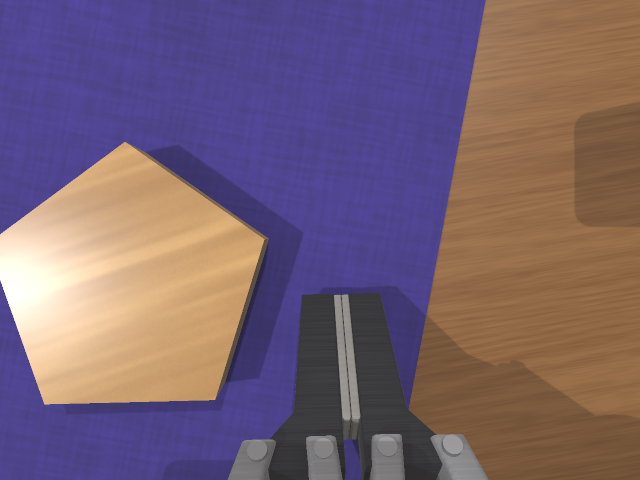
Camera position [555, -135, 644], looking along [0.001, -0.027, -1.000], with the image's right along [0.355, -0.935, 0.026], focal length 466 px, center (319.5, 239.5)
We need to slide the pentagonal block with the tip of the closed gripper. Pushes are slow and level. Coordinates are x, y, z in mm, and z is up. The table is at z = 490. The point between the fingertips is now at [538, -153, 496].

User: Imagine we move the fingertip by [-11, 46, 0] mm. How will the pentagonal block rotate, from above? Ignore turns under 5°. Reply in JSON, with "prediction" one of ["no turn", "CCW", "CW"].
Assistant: {"prediction": "no turn"}

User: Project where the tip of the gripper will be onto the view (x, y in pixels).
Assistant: [192, 289]
